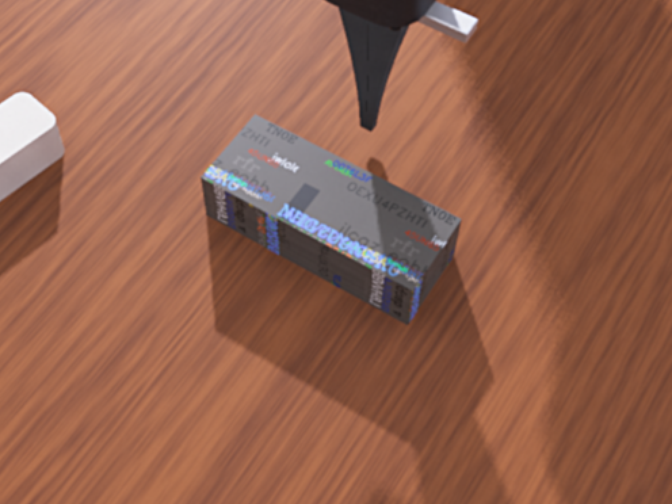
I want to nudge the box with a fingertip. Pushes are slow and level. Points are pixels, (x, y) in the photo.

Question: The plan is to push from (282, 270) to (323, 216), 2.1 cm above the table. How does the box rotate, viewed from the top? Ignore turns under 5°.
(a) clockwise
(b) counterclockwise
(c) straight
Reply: c
